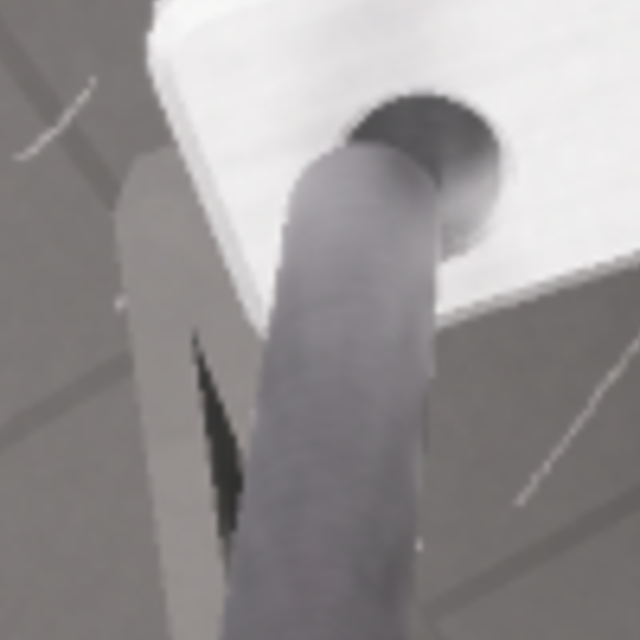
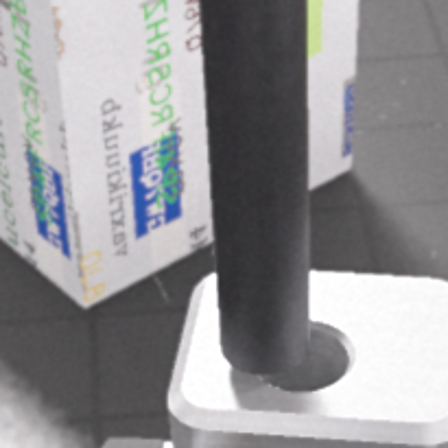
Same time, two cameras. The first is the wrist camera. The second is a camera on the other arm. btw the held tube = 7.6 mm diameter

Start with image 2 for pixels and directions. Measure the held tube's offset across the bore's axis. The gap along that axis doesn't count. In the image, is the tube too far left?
Yes
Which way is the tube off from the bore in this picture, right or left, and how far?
Left, 3.1 mm
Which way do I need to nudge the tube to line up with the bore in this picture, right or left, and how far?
Right, 3.1 mm
